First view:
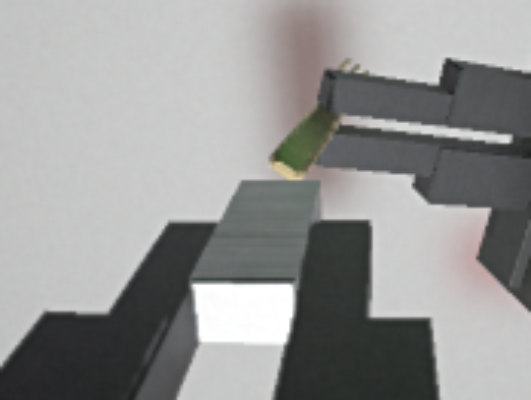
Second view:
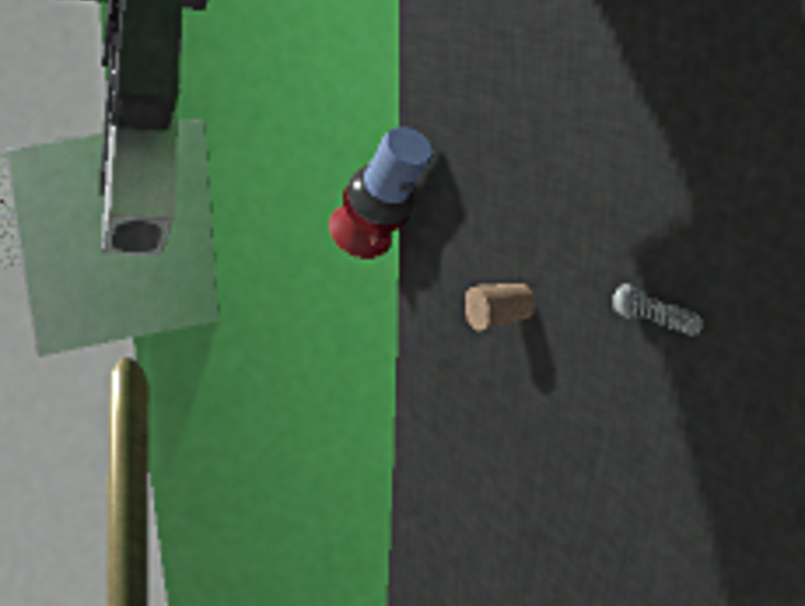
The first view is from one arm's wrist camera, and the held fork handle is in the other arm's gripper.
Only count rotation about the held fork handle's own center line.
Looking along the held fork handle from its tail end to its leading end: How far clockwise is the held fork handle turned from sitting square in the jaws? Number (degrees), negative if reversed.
-19

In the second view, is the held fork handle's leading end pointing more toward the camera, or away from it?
Away

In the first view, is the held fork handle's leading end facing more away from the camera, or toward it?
Toward
